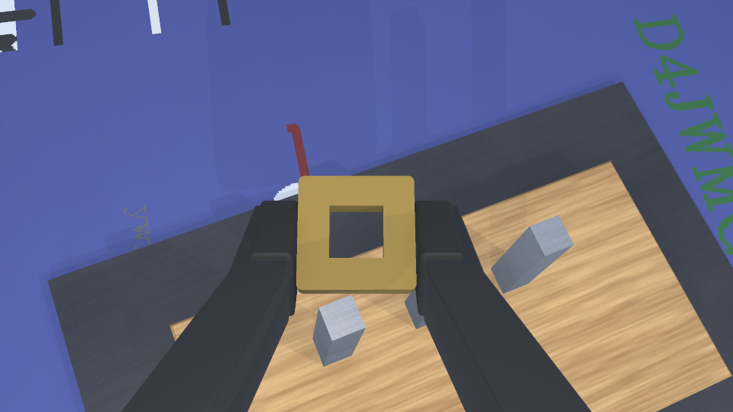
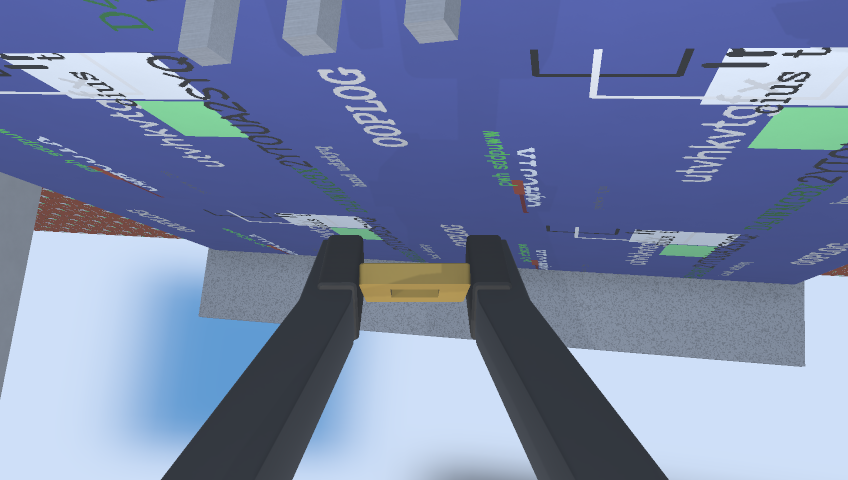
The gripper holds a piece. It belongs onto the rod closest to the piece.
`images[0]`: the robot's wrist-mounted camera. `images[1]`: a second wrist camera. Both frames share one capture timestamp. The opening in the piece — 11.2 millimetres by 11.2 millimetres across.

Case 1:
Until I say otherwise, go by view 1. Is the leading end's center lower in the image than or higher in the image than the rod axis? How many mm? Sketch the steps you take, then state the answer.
Leading end at (356, 237), rod at (342, 317)
Gap along the axis ≈ 59.5 mm
Pushed straight on, it lands at (337, 303)
Its miss has a component of 14.0 px toward the top of the picture
Scale that way ≈ 3.44 px/mm
Offset = 14.0 / 3.44 = 4.1 mm
=> higher, 4.1 mm
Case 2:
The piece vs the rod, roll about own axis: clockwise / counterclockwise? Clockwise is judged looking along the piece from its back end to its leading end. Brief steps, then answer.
Across its leading end, its midline runs from (299, 237) to (413, 237)
Matched to the rod, that would run from (302, 258) to (408, 216)
So it's rolled about 22° clockwise
=> clockwise
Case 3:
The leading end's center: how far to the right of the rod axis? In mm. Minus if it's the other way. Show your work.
Leading end at (356, 237), rod at (342, 317)
Gap along the axis ≈ 59.5 mm
Pushed straight on, it lands at (337, 303)
Its miss has a component of 5.2 px left
Scale that way ≈ 3.49 px/mm
Offset = 5.2 / 3.49 = 1.5 mm
=> -1.5
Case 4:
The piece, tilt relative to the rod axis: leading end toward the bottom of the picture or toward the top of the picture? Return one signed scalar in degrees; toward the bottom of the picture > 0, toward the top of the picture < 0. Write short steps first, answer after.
Leading end at (356, 237)
10 mm back along its center line: (356, 224)
If it were straight, that would be at (360, 221)
The difference has a component of 3.4 px toward the bottom of the picture
At about 4.7 px/mm, that's 3.4 / 4.7 = 0.7 mm
Its back end leans asin(0.7 / 10) = 4° that way, so its leading end points toward the top of the picture
=> -4
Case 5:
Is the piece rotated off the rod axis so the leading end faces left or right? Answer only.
right
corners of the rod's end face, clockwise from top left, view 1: (318, 307), (351, 294), (365, 327), (332, 341)
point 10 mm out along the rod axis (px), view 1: (344, 309)
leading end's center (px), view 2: (414, 273)
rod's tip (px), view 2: (431, 32)
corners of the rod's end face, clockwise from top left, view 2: (403, 23), (443, 19), (457, 39), (419, 43)
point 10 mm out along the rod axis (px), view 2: (427, 70)
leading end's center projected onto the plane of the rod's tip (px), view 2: (436, 40)
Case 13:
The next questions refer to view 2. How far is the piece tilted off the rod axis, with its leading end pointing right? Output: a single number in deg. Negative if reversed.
-5
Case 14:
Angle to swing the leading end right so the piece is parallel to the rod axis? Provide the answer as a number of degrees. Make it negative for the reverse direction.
5
